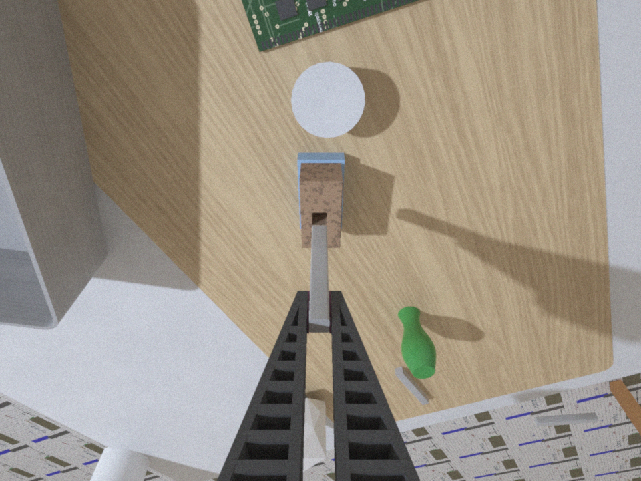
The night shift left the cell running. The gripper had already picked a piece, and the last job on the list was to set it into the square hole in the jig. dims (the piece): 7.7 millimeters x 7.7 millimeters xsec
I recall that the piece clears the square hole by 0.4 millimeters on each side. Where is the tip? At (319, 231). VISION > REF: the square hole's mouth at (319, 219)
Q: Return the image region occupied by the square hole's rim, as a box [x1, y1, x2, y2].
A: [312, 212, 327, 225]
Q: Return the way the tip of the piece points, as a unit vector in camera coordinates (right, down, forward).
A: [0.00, -0.60, 0.80]
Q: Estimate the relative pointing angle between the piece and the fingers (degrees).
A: 1 deg
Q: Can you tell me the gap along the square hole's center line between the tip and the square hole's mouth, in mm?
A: 18.5 mm
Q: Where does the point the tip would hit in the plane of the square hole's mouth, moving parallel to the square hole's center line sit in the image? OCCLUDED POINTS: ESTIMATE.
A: (319, 212)
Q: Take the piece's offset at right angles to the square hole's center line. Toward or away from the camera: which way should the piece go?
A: Away from the camera
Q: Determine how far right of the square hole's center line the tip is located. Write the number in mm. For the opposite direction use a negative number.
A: -0.1
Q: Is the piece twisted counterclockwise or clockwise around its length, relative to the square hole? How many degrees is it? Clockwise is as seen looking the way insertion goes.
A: 0 deg
